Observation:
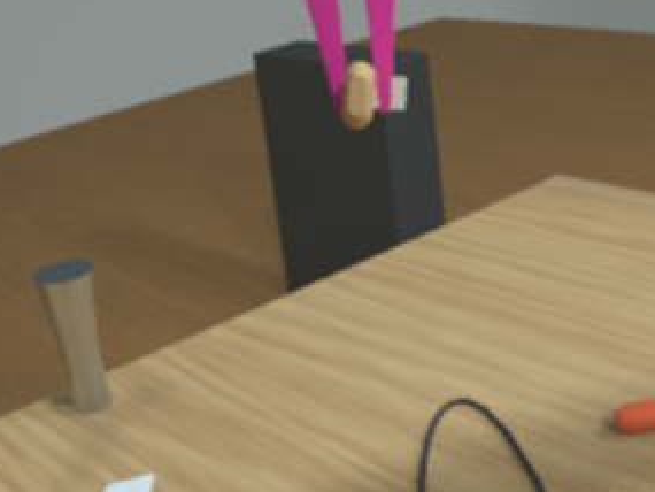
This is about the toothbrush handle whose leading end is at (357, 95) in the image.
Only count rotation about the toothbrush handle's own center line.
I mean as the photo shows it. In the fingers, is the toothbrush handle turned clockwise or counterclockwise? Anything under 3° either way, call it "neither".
clockwise
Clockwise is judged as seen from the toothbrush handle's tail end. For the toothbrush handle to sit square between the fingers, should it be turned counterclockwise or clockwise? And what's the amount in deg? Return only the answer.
11° clockwise
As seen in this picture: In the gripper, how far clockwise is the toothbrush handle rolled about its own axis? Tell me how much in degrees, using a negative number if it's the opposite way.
+11
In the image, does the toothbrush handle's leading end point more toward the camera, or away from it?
toward
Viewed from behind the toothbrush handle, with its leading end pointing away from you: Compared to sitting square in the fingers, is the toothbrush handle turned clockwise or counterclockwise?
counterclockwise
